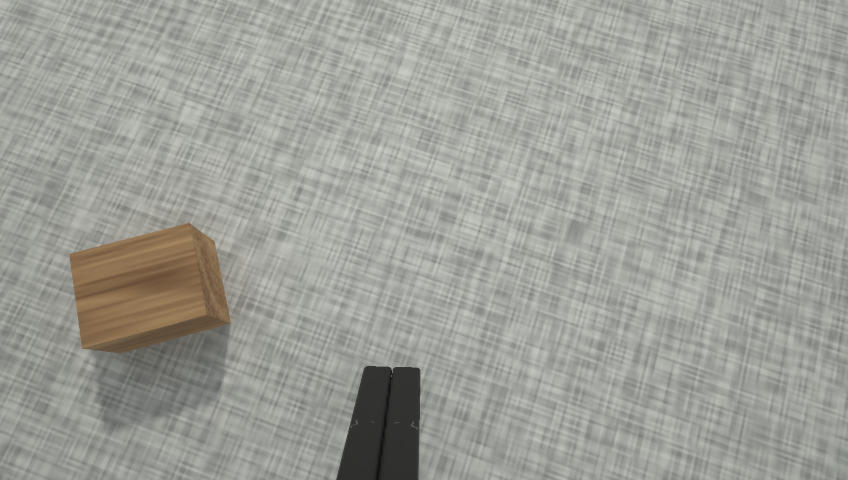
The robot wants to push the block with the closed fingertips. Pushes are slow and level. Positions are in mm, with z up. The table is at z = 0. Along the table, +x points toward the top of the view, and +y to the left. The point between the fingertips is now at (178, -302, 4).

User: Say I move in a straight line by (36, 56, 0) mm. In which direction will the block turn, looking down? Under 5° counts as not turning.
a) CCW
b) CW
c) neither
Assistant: a

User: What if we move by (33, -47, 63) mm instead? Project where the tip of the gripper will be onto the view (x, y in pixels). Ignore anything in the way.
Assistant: (629, 197)
